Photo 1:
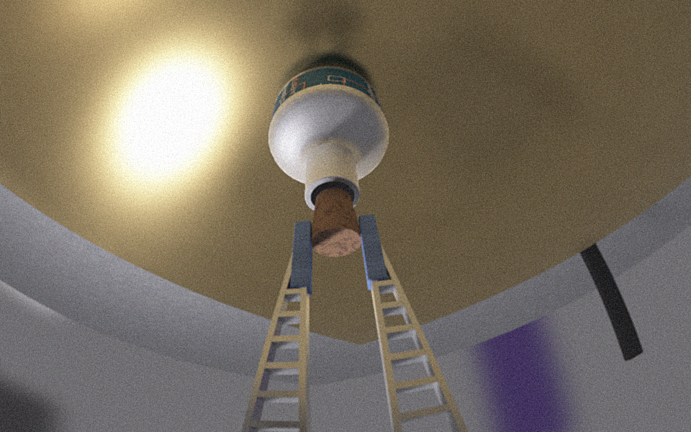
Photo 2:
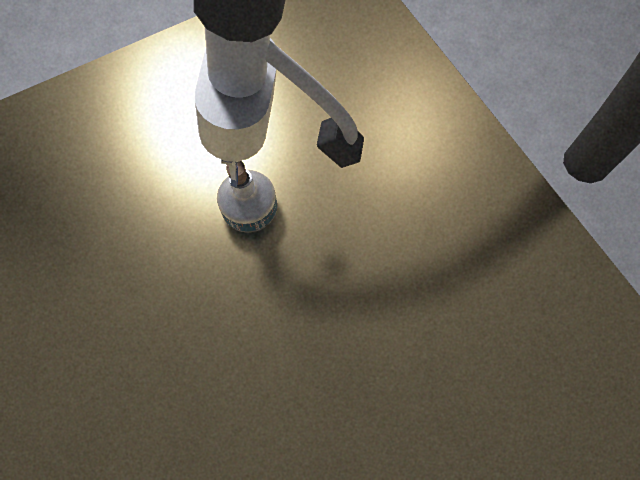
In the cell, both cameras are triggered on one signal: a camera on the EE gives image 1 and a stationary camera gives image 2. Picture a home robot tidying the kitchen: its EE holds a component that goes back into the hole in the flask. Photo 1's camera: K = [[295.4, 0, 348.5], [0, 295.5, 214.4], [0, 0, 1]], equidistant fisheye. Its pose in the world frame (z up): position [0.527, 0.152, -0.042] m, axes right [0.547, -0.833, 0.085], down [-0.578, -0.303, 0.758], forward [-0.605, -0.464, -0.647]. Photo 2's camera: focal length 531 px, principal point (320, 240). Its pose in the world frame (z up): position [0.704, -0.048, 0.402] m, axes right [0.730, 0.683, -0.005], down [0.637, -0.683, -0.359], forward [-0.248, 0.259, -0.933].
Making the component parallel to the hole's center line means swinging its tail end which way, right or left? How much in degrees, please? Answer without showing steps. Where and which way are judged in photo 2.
0.0°

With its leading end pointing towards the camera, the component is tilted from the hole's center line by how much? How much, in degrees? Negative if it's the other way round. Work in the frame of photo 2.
0.0

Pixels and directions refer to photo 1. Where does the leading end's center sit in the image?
(333, 200)

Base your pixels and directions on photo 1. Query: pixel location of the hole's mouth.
(332, 197)

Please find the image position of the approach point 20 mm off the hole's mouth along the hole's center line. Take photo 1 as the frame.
(334, 230)

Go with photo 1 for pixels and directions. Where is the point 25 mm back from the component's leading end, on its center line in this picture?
(336, 242)

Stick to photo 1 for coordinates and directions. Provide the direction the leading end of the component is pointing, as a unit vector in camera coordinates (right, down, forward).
[-0.09, -0.76, 0.65]

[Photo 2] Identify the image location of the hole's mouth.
(240, 178)

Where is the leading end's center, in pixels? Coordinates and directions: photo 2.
(238, 178)

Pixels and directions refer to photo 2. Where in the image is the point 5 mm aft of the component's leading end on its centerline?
(238, 176)

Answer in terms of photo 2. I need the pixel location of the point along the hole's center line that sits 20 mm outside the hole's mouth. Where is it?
(237, 169)

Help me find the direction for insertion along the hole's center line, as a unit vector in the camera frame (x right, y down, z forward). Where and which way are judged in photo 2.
[0.00, 0.36, 0.93]

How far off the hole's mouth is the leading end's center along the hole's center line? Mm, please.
0.2 mm

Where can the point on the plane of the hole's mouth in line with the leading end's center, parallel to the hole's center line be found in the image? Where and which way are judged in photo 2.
(238, 178)

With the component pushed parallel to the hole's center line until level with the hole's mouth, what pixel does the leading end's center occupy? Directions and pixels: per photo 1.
(333, 200)
